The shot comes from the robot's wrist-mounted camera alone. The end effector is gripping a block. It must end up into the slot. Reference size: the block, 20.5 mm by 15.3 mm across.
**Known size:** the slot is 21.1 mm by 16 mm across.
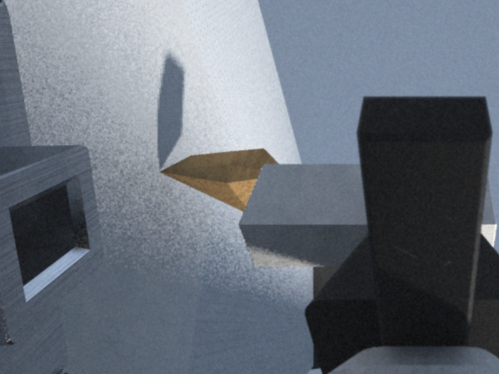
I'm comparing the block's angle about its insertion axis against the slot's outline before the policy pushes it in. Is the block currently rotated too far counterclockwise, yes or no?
Yes.

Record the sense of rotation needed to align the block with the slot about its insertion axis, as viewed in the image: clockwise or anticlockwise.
clockwise

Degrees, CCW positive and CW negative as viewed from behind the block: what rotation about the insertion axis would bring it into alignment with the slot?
-27°

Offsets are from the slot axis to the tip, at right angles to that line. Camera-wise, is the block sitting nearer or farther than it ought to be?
farther

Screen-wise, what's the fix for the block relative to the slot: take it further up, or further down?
Take it further down on the screen.

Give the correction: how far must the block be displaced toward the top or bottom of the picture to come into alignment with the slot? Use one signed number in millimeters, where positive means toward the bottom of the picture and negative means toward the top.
+2 mm

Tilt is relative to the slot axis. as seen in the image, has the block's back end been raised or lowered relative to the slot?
it's been lowered.

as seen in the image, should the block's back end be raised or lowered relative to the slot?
it should be raised.

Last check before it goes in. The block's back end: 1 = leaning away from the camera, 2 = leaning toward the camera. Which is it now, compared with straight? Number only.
2

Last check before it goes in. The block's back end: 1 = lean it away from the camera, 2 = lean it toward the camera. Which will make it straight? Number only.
1

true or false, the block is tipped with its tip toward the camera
false
